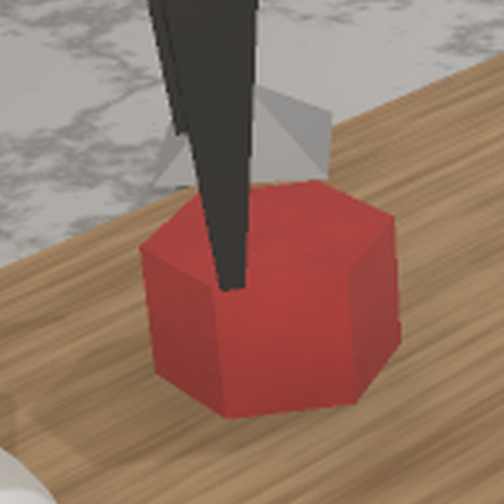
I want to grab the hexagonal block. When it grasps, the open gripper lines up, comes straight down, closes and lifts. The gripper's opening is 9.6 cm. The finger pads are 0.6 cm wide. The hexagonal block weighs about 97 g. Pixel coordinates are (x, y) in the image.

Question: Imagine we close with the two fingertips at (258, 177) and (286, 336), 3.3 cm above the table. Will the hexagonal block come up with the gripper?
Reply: Yes
